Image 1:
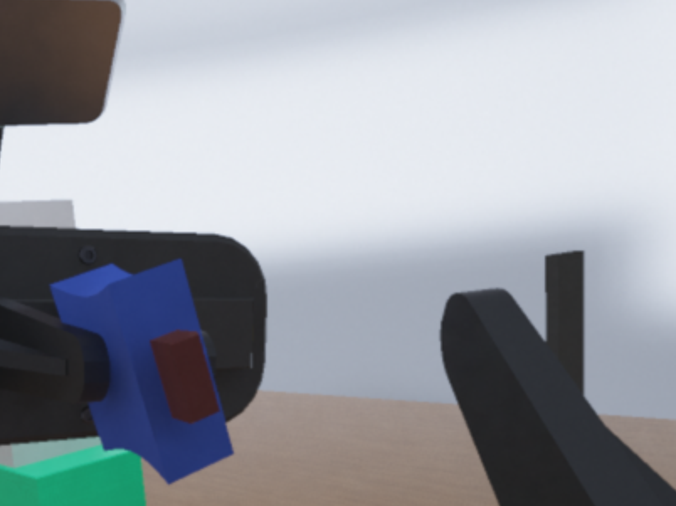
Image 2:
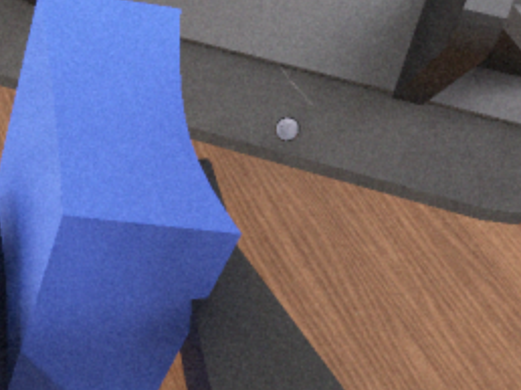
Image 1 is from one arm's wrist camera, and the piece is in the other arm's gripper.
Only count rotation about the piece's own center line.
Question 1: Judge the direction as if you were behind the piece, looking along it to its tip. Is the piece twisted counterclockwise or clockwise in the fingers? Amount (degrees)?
Clockwise, 18°
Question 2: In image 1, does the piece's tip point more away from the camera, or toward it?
Toward
